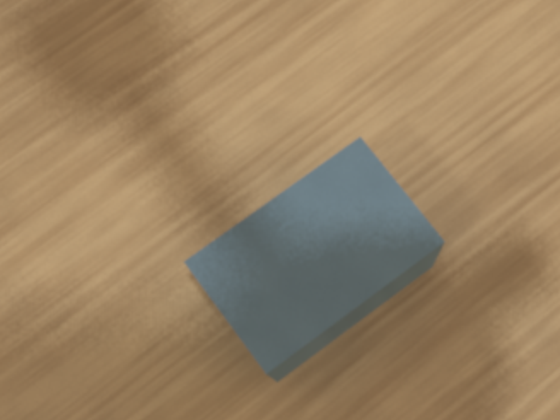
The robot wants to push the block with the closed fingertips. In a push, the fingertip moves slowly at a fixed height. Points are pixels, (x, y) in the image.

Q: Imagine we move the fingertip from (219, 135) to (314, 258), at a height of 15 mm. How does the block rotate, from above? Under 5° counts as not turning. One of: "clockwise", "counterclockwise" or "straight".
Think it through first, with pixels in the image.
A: In the image, it goes mostly down.
The center of mass is at (317, 264).
The push's line passes through the center of mass.
Pushing down, through the center of mass, slides it with almost no turn.
Answer: straight
